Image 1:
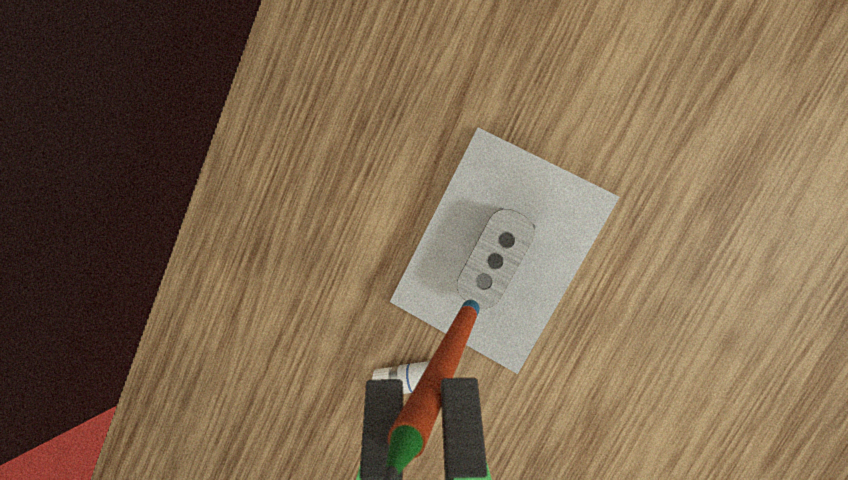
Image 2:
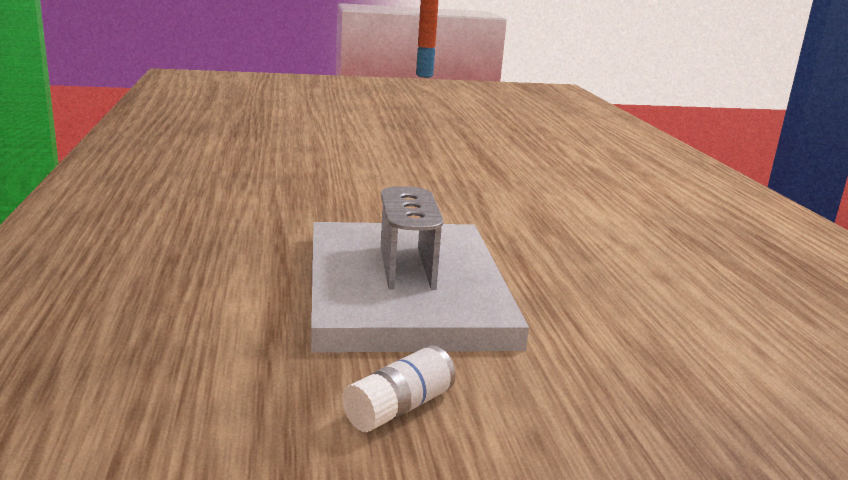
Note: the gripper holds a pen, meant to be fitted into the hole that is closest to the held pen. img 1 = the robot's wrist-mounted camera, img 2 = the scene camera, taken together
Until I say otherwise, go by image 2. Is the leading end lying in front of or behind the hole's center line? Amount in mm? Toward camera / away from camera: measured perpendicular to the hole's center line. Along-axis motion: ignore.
0 mm
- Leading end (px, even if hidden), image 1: (471, 307)
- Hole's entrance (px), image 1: (483, 281)
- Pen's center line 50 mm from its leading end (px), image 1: (455, 338)
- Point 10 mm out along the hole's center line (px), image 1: (482, 284)
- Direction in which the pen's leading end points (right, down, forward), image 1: [0.21, -0.09, 0.97]
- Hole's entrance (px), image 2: (415, 214)
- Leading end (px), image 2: (424, 76)
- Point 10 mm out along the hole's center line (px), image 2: (416, 196)
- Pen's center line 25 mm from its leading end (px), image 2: (428, 22)
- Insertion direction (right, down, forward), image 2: [-0.07, 0.93, 0.36]
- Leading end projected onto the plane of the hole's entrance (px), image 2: (415, 214)
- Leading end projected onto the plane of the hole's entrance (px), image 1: (483, 281)
